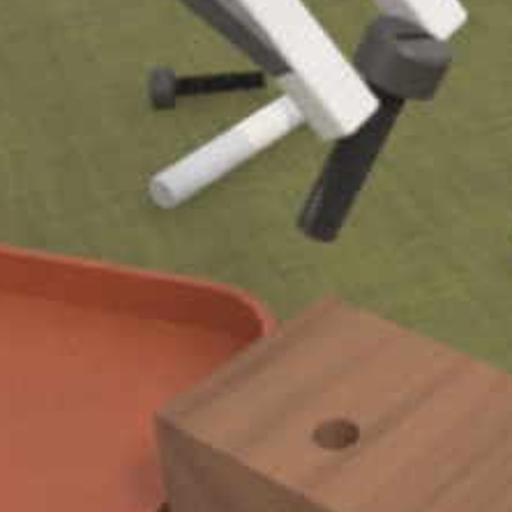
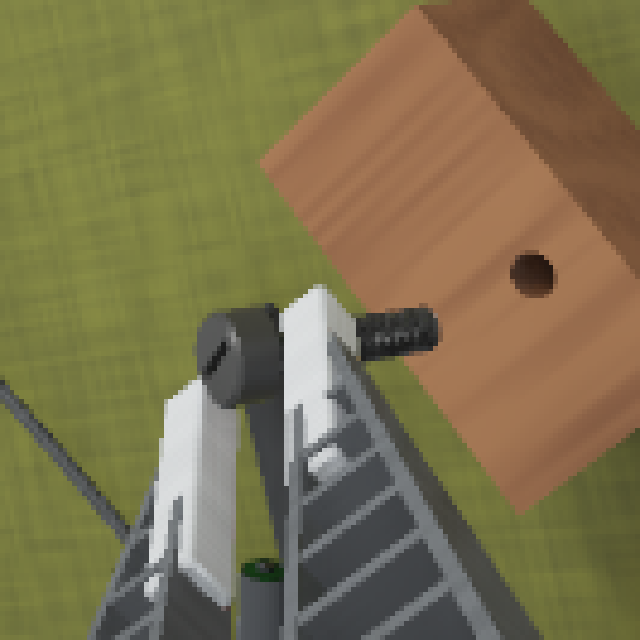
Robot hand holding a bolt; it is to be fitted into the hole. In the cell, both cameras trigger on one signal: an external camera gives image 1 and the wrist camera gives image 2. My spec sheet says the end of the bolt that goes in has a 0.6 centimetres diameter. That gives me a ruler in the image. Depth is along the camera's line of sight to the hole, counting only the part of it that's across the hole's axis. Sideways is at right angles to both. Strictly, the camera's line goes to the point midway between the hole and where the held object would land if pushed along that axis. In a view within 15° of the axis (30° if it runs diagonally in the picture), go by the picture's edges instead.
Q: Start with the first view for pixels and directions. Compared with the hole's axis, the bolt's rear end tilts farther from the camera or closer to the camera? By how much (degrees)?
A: 1° farther
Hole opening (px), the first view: [336, 434]
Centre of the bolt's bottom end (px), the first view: [315, 230]
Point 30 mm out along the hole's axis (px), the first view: [318, 260]
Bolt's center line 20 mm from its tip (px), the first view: [378, 105]
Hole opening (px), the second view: [533, 275]
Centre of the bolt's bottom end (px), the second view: [427, 328]
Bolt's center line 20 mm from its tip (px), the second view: [291, 349]
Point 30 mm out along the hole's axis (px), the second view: [443, 320]
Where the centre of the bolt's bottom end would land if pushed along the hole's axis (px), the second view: [532, 275]
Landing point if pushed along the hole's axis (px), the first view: [336, 434]
